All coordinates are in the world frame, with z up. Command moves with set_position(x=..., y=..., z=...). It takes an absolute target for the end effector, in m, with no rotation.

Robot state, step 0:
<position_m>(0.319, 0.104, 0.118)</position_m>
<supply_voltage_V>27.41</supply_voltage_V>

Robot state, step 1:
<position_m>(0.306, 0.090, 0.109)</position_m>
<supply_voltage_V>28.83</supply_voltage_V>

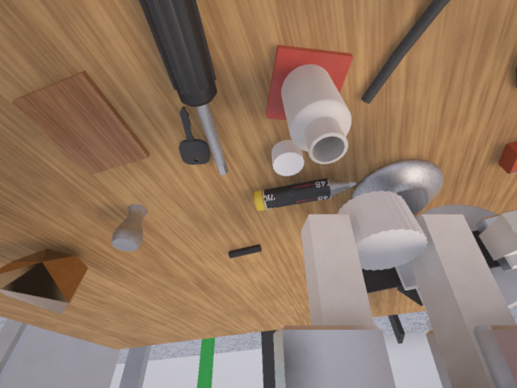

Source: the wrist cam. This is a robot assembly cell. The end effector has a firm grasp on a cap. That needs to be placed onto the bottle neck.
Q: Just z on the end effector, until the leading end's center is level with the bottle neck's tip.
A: set_position(x=0.306, y=0.090, z=0.071)
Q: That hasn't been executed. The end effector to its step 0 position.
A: set_position(x=0.319, y=0.104, z=0.118)
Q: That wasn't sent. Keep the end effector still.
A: set_position(x=0.306, y=0.090, z=0.109)
